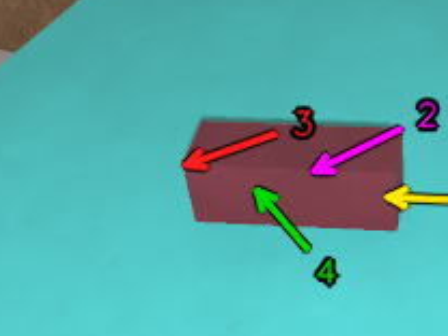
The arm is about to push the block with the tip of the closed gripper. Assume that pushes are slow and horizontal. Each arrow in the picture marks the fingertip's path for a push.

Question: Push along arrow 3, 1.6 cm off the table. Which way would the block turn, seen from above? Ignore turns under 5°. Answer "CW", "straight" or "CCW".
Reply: CCW

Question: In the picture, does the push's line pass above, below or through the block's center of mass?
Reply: Above it

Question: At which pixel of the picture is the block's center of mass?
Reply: (298, 175)

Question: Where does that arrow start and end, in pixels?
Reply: From (274, 134) to (186, 164)
